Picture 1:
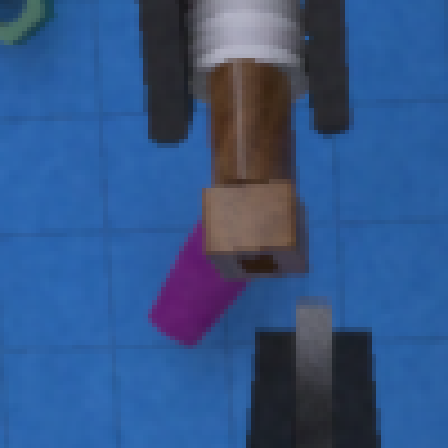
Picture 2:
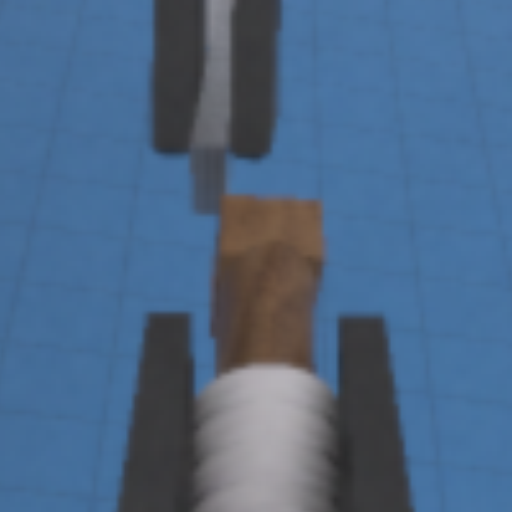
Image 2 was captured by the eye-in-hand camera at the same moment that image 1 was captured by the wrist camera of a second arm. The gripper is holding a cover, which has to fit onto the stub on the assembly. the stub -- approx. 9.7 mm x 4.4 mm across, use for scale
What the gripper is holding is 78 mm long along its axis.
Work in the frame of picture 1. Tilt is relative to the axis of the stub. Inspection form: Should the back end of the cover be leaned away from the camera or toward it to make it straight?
The back end should be leaned 19.5° toward the camera.

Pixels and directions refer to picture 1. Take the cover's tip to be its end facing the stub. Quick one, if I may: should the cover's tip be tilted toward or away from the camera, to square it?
Away

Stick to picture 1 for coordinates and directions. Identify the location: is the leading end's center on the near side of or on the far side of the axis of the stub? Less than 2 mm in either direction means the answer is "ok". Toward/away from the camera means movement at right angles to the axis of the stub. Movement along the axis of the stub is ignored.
Far side

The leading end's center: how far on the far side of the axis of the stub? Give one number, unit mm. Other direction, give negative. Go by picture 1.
5.9

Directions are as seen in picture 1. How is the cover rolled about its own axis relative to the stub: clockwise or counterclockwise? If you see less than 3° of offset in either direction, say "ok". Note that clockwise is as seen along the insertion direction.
Clockwise

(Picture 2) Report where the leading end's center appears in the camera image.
[265, 240]

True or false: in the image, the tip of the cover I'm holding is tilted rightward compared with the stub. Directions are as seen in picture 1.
True

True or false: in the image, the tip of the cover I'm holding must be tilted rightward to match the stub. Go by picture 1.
False

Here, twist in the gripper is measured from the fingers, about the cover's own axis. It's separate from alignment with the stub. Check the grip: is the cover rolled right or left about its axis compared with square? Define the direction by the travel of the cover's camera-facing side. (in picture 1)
Left

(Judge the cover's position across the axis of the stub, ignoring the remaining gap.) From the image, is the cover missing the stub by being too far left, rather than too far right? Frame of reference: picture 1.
Yes

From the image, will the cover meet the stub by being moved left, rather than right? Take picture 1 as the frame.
No

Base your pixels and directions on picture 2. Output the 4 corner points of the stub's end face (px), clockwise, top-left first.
[190, 145], [226, 146], [226, 215], [191, 213]

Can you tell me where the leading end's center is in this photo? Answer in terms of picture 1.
[259, 265]

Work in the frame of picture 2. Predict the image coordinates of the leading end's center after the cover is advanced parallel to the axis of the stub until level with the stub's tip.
[267, 222]

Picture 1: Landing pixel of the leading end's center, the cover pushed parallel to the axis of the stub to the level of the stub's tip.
[259, 294]

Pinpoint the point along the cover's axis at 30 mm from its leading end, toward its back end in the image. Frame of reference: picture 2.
[265, 455]

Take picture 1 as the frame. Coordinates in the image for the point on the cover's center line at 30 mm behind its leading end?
[248, 54]

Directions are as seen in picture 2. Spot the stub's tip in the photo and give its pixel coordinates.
[208, 180]

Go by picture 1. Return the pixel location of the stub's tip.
[313, 300]

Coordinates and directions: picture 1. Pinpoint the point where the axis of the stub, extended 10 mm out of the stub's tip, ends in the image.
[313, 224]

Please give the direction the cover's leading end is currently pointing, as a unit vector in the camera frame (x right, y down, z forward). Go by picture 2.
[0.00, -0.74, 0.67]

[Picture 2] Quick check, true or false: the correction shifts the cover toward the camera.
True

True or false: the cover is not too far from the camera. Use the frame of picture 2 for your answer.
False
